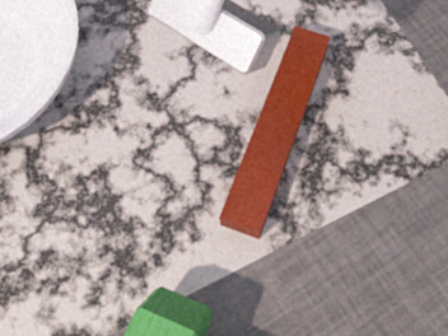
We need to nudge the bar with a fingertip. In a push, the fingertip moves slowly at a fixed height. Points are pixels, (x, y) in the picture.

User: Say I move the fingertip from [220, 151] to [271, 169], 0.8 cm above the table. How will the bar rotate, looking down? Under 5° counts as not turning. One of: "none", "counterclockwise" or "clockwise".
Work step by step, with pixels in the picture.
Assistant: In the picture, it goes mostly right.
The center of mass is at [278, 126].
The push's line passes below the center of mass.
Pushing right, below the center of mass, turns it counterclockwise.
Answer: counterclockwise
